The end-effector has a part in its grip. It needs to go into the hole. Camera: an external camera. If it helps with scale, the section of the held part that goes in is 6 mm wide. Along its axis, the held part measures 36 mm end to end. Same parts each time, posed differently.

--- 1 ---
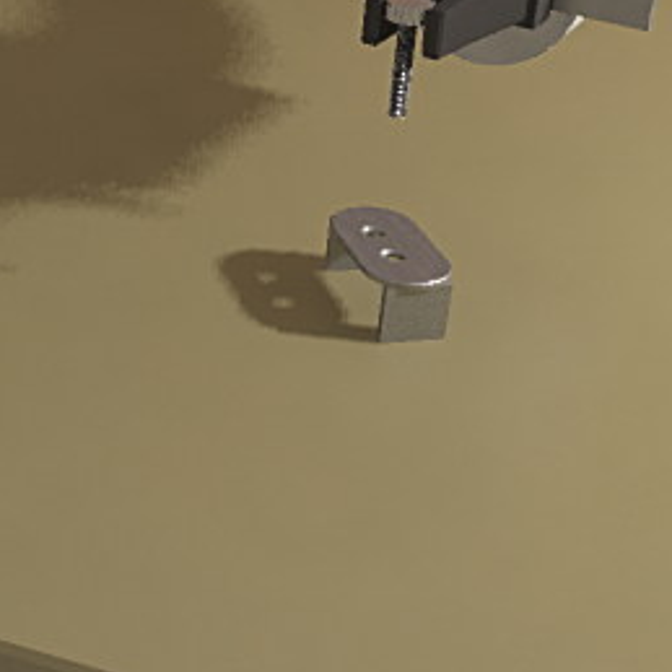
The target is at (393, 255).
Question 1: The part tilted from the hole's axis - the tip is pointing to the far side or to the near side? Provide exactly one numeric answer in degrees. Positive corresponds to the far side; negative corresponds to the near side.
0
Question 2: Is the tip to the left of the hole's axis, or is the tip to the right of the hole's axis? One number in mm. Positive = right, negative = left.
-4.5
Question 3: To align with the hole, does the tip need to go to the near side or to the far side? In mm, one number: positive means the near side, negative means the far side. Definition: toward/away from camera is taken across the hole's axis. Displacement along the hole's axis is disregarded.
+0.2
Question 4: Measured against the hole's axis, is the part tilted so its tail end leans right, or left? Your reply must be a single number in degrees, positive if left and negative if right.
0
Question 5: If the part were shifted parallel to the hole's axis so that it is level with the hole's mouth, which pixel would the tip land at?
(379, 253)

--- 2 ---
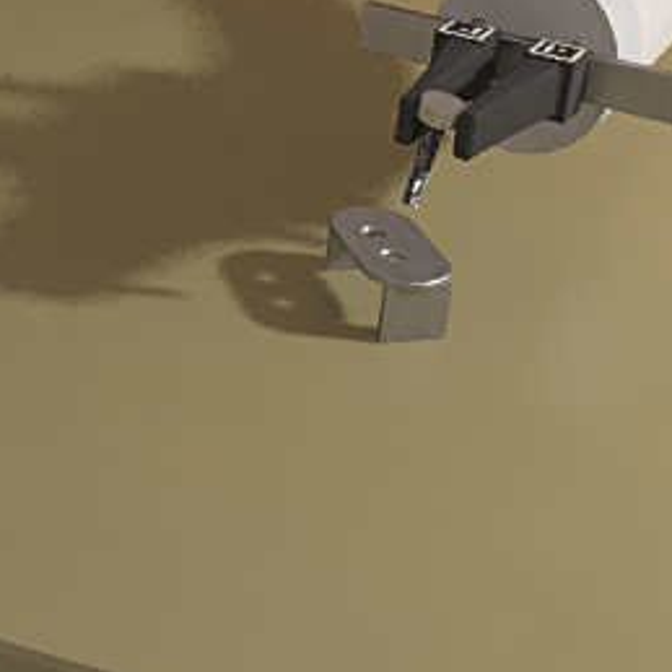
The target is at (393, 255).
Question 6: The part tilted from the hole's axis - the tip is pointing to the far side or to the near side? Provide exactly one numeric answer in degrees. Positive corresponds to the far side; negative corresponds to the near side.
+6
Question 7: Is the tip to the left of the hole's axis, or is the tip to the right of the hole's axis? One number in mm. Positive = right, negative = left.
+2.8
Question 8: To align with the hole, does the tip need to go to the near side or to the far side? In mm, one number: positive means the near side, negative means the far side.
-2.7
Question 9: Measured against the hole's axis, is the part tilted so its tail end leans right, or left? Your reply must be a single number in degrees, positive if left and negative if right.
-11
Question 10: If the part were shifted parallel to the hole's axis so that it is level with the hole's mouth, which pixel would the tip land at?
(401, 260)

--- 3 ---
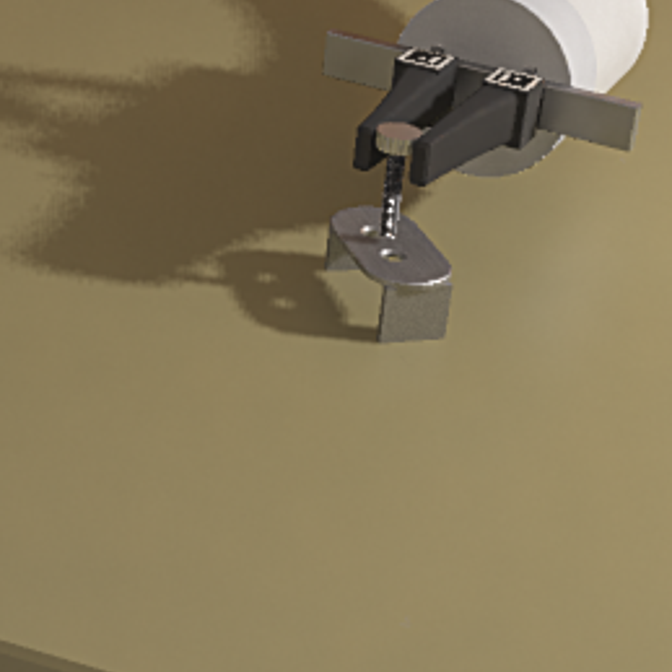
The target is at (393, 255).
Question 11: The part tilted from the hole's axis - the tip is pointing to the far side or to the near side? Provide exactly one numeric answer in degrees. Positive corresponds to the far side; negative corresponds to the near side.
0
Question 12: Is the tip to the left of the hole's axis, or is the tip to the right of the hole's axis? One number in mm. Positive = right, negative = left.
-2.8
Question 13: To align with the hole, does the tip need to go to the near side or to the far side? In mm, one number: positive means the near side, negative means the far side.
+9.2
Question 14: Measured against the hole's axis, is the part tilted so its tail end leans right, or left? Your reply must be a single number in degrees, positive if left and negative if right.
0
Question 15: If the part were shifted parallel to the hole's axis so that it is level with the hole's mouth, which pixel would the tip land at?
(386, 242)

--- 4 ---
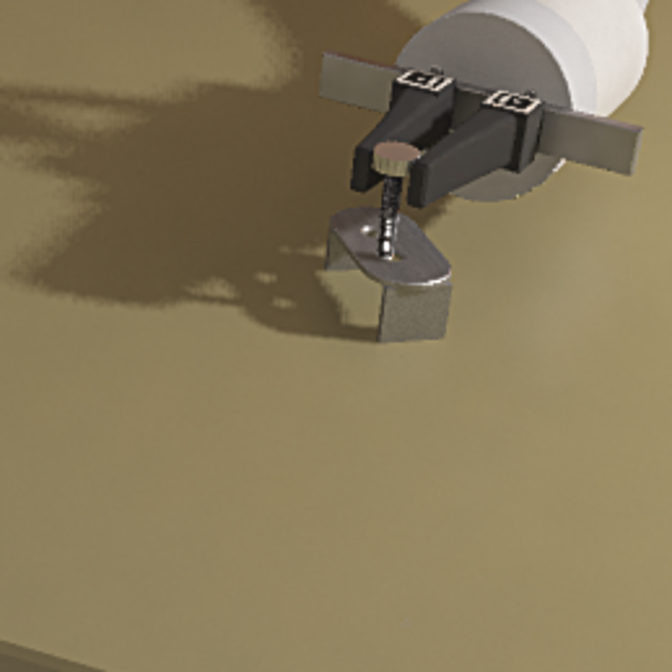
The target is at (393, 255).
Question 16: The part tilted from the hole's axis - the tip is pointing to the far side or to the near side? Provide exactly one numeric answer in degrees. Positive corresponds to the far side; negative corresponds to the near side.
+2
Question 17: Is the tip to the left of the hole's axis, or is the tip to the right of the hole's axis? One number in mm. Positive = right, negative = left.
-2.8
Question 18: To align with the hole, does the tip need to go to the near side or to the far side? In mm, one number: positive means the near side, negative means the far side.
-3.1
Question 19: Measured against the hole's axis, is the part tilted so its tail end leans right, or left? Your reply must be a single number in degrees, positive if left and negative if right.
0
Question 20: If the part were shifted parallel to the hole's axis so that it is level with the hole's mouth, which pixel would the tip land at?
(383, 258)

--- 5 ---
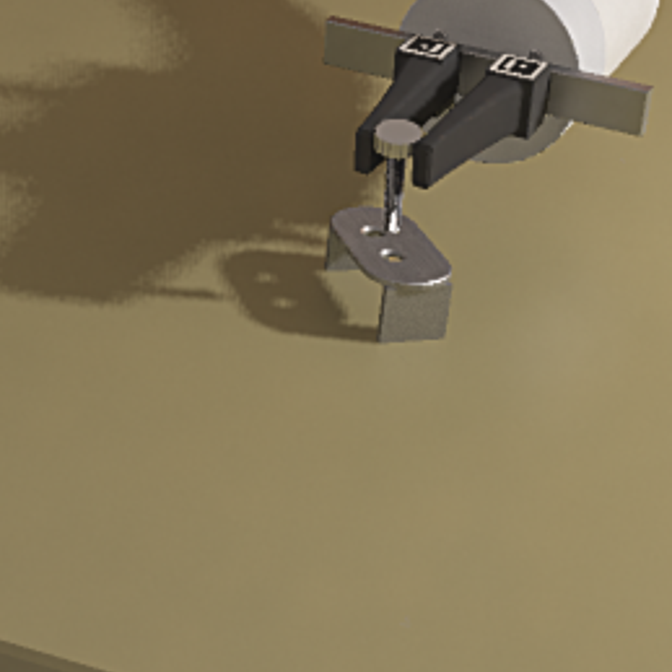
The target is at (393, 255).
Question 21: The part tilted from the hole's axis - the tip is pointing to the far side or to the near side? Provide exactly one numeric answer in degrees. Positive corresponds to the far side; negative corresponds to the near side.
+11
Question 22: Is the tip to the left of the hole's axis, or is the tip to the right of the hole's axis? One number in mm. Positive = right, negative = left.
-1.8
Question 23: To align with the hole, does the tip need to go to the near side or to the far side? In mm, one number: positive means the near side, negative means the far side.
-0.4
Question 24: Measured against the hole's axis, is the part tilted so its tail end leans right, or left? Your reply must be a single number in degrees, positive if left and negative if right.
+2
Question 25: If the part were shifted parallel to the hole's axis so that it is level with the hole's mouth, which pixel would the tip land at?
(387, 255)

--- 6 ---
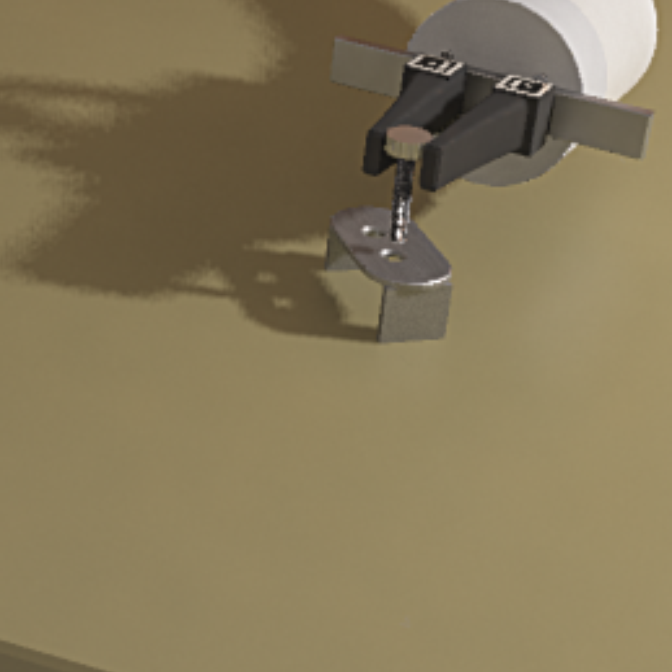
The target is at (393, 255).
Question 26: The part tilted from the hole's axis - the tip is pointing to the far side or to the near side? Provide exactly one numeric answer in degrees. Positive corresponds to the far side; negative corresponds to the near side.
+1
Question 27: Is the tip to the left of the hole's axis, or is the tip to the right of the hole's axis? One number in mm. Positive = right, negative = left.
+0.5
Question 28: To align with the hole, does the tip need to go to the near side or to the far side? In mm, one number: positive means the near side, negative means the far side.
+1.5
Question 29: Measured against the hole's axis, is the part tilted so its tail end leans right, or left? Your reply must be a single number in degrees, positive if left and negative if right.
+1
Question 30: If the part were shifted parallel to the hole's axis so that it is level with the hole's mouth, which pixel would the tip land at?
(395, 253)

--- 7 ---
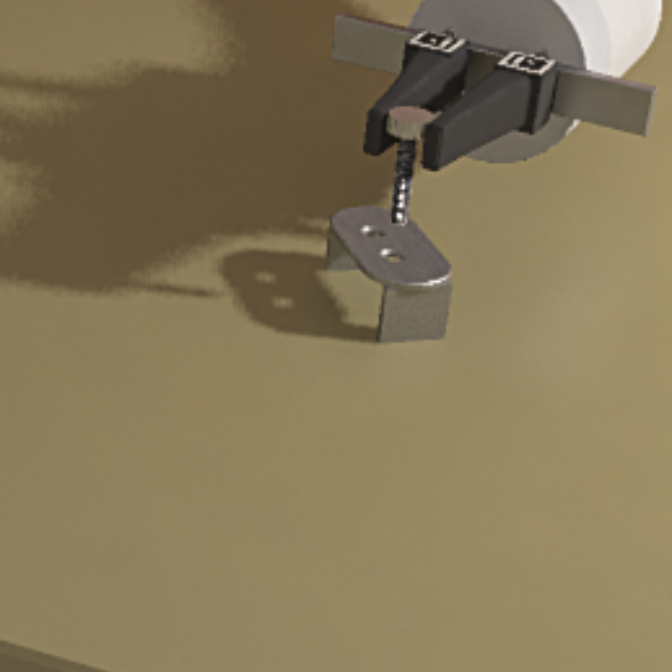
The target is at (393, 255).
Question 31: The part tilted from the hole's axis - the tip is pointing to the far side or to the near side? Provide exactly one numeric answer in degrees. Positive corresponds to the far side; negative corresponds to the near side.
0
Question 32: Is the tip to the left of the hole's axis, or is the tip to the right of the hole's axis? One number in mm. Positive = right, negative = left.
0.0
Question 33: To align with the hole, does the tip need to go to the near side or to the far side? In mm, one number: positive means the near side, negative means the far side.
0.0
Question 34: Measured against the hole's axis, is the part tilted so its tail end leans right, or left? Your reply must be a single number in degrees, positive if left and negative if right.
0
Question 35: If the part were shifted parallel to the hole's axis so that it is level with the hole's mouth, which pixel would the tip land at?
(393, 255)

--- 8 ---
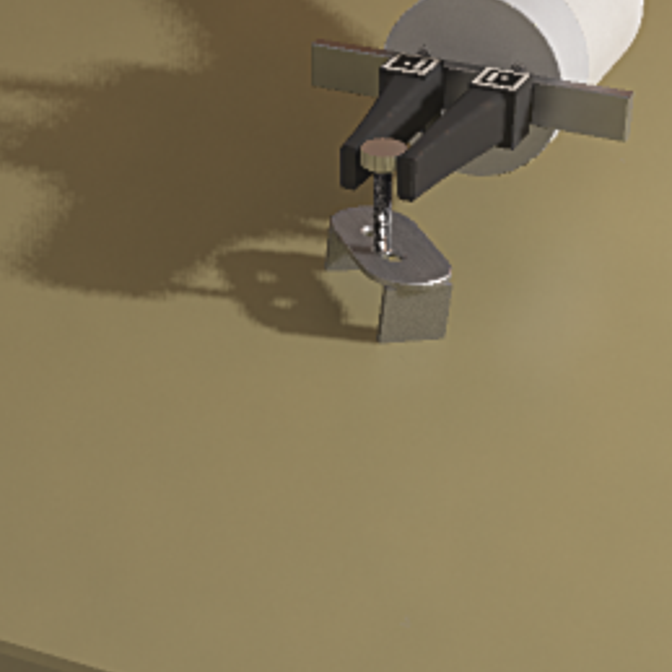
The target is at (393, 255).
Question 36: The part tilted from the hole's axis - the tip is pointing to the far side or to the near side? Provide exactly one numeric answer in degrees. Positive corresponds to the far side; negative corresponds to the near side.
+2
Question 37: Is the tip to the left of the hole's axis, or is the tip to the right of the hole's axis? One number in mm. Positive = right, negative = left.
-4.0
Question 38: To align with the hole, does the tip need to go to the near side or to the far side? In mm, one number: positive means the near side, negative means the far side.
+1.4
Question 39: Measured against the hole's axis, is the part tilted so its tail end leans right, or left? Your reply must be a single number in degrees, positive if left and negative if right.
+5
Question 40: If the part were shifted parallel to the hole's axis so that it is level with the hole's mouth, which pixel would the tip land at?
(380, 252)
